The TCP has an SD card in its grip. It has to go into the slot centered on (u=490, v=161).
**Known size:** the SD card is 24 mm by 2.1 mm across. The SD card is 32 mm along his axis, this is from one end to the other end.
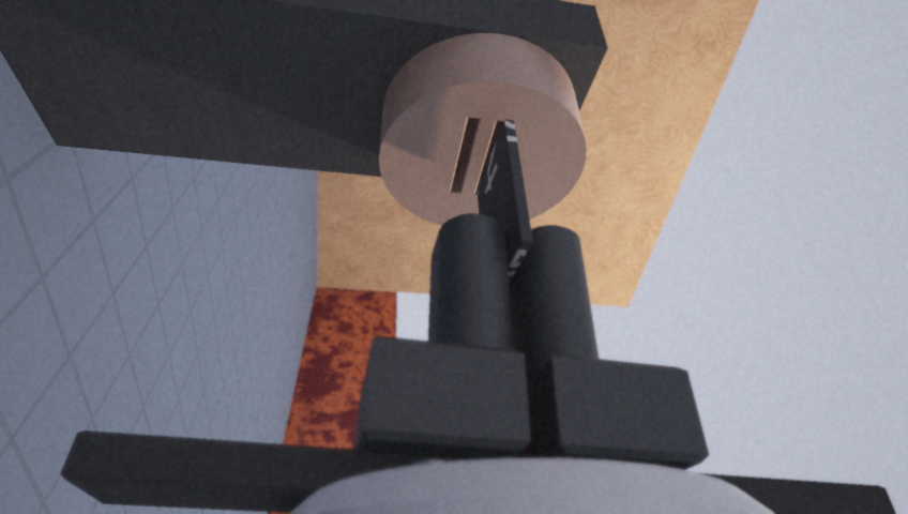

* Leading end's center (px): (494, 158)
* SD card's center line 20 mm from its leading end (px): (502, 227)
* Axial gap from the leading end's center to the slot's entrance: 0.0030 m
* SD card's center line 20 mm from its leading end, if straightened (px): (500, 226)
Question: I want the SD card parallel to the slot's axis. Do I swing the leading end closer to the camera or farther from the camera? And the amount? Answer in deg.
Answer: 1° farther
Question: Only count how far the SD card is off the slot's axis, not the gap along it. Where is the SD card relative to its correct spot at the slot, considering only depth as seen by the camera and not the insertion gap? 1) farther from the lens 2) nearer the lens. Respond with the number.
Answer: 2
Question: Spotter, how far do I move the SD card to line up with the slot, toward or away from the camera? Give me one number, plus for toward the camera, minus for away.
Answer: -3.8 mm
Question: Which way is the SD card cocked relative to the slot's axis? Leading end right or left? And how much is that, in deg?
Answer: 1° left
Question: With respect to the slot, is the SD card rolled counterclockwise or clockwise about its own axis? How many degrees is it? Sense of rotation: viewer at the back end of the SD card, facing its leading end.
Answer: 3° clockwise
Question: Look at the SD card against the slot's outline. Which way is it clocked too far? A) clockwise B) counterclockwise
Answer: A
